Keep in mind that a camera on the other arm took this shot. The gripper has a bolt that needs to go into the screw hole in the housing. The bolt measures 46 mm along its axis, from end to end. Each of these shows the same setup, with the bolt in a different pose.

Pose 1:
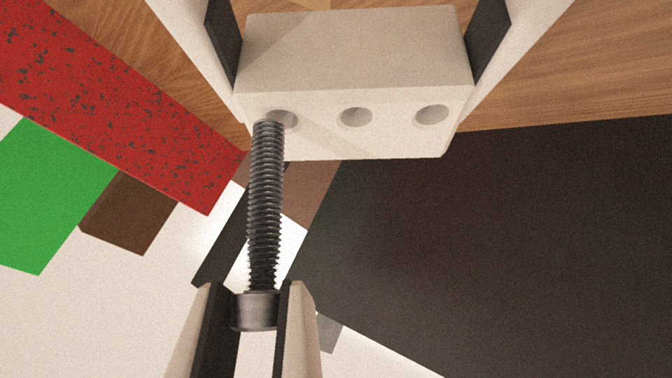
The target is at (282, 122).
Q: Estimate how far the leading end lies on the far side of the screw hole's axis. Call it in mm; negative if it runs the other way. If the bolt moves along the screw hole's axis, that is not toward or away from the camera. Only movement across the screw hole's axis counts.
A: -3.8
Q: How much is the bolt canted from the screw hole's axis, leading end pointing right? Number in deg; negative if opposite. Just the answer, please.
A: -3
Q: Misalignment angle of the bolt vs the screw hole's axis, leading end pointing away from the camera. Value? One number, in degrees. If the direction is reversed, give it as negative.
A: -9
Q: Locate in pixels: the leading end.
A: (269, 125)
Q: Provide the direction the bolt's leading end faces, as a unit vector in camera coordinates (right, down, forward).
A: [-0.02, -0.96, 0.28]

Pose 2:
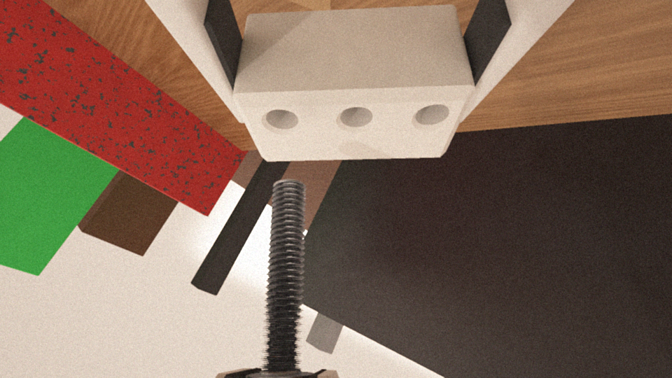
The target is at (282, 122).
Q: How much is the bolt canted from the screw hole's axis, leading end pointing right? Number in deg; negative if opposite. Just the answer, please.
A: -1
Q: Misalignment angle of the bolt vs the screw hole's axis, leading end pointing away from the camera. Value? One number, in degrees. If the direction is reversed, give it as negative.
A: 0
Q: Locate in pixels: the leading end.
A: (289, 185)
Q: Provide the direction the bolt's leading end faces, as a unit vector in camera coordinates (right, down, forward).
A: [-0.02, -0.90, 0.43]

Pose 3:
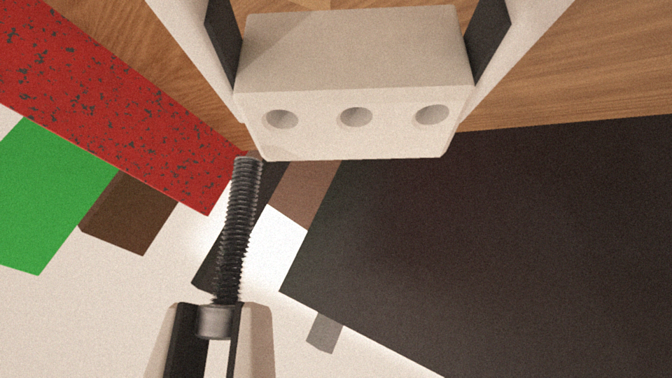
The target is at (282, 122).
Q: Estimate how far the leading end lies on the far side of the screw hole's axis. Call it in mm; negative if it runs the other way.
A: 12.4
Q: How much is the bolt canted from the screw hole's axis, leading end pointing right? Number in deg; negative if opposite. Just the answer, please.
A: 2
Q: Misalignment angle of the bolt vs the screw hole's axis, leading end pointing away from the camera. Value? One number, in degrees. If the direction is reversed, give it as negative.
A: -10
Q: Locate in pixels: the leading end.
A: (249, 160)
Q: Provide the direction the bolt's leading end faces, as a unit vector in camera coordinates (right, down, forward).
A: [0.08, -0.96, 0.29]
